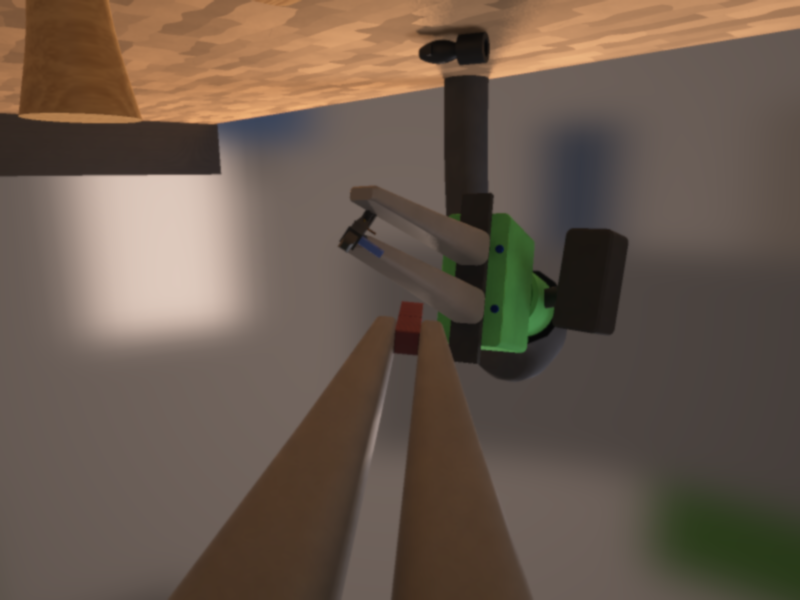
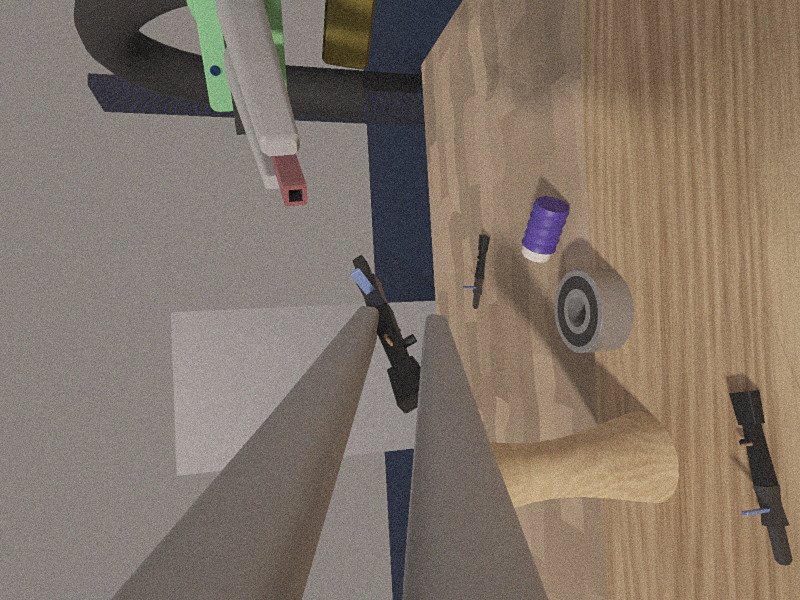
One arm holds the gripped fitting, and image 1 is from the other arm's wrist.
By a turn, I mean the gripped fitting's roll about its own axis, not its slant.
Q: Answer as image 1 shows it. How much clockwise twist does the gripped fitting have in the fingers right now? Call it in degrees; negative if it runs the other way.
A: +30

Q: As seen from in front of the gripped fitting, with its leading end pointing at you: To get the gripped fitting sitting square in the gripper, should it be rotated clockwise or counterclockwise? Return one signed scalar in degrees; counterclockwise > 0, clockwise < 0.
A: +30

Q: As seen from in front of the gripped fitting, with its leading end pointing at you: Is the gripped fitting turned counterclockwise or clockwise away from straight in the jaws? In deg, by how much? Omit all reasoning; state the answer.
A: clockwise, 30°

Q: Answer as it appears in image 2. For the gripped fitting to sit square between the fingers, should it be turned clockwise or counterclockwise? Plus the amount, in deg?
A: clockwise, 30°
